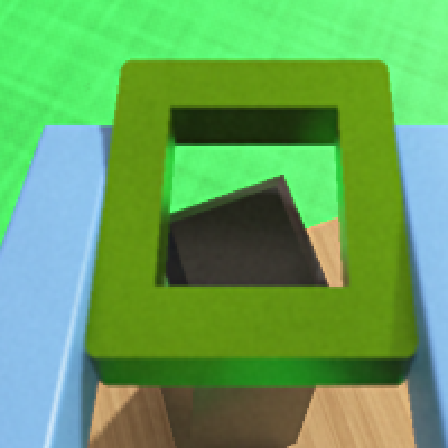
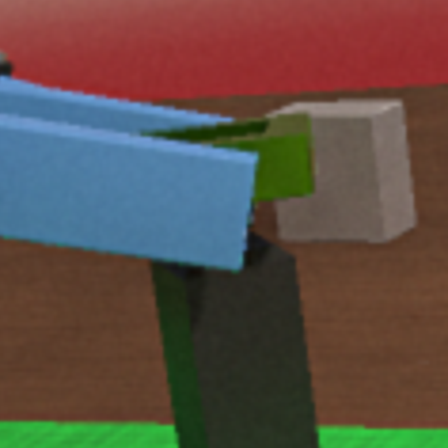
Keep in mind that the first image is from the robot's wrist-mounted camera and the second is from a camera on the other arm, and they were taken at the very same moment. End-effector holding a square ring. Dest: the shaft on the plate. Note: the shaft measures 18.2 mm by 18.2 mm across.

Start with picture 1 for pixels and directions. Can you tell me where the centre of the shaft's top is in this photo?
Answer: (243, 259)

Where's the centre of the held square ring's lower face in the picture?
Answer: (254, 226)

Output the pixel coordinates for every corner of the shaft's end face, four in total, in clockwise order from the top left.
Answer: (169, 223), (276, 185), (320, 297), (205, 342)

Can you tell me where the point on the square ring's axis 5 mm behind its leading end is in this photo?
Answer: (253, 207)

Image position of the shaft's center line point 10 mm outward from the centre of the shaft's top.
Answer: (248, 223)

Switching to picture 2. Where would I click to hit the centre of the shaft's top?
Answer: (219, 245)

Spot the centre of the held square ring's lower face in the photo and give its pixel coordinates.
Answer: (213, 193)

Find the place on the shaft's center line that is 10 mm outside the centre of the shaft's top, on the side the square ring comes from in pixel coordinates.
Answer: (210, 183)

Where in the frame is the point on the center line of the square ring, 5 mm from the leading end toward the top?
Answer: (208, 161)

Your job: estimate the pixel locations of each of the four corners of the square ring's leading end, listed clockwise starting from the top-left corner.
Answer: (121, 191), (317, 167), (314, 195), (98, 222)

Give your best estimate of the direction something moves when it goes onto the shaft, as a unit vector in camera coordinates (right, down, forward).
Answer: [0.09, 0.95, 0.30]

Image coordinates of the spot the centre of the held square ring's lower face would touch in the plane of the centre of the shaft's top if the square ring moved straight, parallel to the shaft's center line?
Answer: (220, 246)

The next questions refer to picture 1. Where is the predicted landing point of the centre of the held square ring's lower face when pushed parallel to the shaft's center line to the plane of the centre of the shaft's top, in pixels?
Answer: (249, 257)

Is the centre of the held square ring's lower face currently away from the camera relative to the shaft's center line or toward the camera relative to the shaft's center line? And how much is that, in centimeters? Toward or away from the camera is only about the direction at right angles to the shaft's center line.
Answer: Away, 0.04 cm

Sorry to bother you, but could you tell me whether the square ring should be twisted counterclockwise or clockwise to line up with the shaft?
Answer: Counterclockwise

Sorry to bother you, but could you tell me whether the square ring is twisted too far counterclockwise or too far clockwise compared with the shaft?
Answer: Clockwise

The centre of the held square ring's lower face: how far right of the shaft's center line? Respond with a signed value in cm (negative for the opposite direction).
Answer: +0.07

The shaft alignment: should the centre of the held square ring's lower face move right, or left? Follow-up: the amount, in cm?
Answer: Left, 0.07 cm

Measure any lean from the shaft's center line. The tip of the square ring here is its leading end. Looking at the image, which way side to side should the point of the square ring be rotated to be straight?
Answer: Left

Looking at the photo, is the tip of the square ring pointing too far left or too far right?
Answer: It's pointing too far right.

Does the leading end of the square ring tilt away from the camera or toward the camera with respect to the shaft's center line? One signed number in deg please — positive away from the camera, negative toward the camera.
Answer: +1

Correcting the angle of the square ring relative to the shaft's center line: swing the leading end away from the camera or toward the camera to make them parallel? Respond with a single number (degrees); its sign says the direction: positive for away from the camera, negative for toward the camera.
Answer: -1

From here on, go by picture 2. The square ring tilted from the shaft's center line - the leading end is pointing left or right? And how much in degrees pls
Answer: 0°
